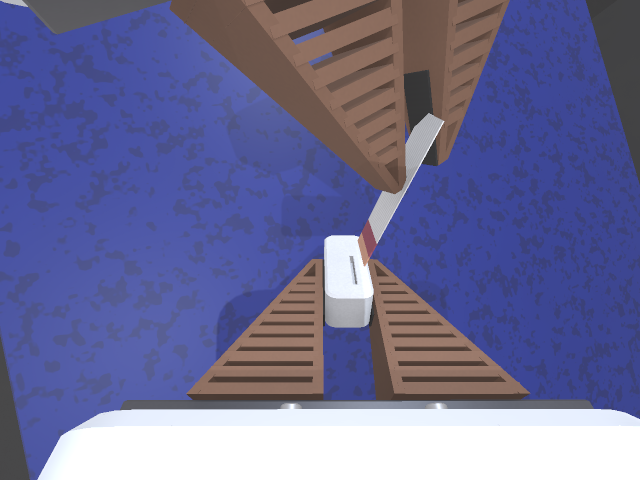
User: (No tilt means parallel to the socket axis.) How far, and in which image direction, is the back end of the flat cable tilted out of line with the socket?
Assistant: 18.6° to the right
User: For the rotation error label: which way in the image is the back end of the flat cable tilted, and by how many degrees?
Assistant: Right, 18.6°
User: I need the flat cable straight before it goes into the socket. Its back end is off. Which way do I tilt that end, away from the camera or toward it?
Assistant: Toward the camera.
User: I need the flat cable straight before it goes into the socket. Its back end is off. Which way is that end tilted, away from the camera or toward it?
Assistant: Away from the camera.
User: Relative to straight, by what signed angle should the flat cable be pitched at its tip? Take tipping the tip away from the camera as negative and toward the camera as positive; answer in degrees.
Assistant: -4.0°
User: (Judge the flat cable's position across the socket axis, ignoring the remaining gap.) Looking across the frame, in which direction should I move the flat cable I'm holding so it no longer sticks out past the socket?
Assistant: To the left.
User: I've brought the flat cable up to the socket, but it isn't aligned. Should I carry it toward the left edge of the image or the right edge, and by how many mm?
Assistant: The left edge, 2.3 mm
